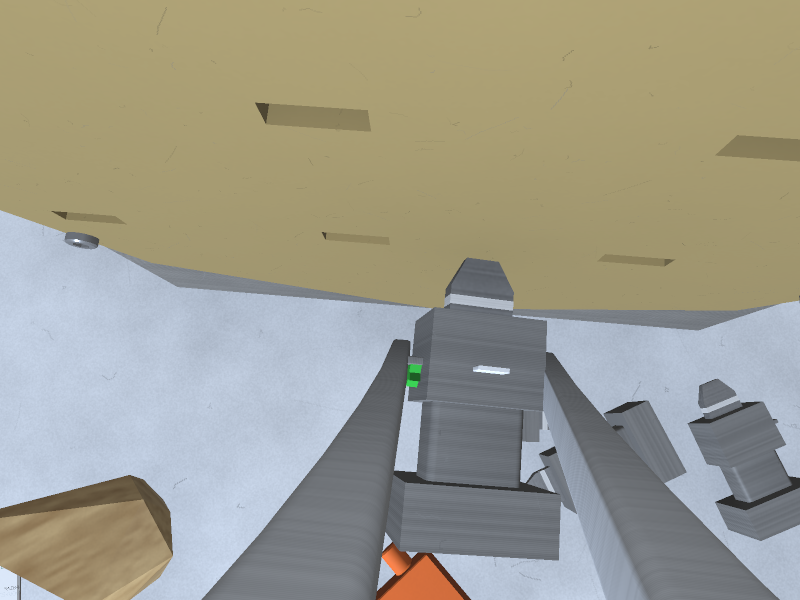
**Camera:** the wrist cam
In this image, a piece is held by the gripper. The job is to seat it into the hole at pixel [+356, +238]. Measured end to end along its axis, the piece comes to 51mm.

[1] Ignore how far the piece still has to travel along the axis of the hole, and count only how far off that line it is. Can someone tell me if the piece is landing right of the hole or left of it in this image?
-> It's landing right of it.
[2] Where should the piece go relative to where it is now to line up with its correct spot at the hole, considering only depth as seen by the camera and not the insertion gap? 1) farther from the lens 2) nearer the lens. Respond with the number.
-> 2
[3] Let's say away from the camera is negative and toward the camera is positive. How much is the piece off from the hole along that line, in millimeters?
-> -3.2 mm
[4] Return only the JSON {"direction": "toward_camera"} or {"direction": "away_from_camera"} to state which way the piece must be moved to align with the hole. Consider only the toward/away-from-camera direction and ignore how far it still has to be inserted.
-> {"direction": "toward_camera"}
